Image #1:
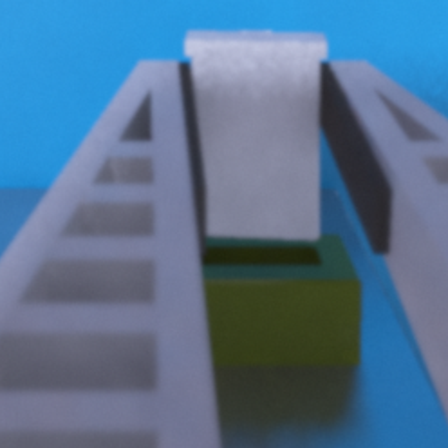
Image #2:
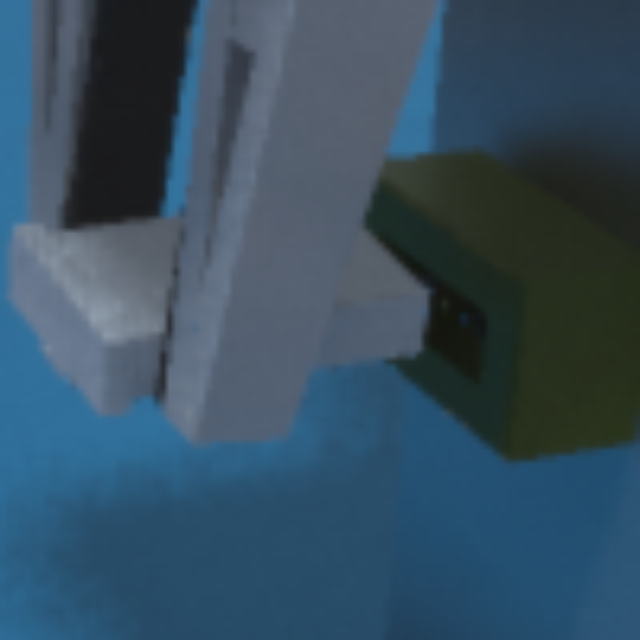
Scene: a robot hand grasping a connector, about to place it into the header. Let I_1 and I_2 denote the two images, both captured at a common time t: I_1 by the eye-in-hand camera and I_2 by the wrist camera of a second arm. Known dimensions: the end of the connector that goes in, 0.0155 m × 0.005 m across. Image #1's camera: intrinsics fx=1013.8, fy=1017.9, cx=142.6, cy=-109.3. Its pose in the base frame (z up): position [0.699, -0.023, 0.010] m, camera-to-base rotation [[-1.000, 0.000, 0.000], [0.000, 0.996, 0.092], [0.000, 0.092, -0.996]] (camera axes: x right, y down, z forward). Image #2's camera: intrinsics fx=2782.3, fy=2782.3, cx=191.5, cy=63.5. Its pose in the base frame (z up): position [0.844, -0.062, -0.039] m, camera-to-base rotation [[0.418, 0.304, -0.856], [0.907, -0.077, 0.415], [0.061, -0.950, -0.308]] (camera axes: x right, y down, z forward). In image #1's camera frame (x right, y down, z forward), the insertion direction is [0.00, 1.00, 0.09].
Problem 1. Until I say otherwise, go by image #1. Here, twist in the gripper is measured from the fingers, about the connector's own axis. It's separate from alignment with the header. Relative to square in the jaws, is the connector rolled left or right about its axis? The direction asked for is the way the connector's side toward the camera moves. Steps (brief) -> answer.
Across its tip, its midline runs from (192, 228) to (317, 233)
Square in the fingers, that would run from (192, 230) to (316, 230)
So it's rolled about 6° left
Answer: Left
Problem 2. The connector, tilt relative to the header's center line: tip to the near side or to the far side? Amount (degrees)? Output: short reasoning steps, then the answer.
Tip at (254, 230)
20 mm back along its center line: (255, 72)
If it were straight, that would be at (256, 73)
The difference has a component of 1.1 px to the far side
At about 2.18 px/mm, that's 1.1 / 2.18 = 0.5 mm
Its tail end leans asin(0.5 / 20) = 1° that way, so its tip points to the near side
Answer: 1° to the near side
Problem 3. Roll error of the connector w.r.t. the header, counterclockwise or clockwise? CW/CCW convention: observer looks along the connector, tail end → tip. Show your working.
Across its tip, its midline runs from (192, 228) to (317, 233)
Matched to the header, that would run from (192, 230) to (316, 230)
So it's rolled about 6° clockwise
Answer: Clockwise
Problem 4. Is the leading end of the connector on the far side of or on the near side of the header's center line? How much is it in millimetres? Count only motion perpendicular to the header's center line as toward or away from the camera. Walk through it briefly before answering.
Image #1: tip at (254, 230), header at (257, 255)
Image #2: tip at (375, 271), header at (426, 306)
Let g be the gap along the axis, d the offset away from image #1's camera, and s the offset to the right in image #1
s ≈ -0.4 mm
In image #1 it looks 2.9 mm out along the axis: 0.91 g + 0.42 d = 2.9
In image #2 it looks -2.9 mm across the axis (down is positive): 0.84 d - 0.54 s = -2.9
Solving: g = 4.9 mm, d = -3.7 mm
Answer: 3.7 mm to the near side
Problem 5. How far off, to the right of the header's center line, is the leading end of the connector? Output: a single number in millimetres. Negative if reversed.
-0.4
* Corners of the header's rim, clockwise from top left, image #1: (193, 246), (316, 246), (323, 265), (195, 265)
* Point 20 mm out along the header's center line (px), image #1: (258, 103)
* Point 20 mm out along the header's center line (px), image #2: (174, 339)
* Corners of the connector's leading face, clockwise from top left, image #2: (329, 192), (432, 291), (424, 354), (322, 253)
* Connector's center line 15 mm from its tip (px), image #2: (183, 300)
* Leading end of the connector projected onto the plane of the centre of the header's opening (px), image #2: (436, 263)
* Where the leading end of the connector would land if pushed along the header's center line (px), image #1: (254, 268)
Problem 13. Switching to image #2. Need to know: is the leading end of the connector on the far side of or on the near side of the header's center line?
Near side
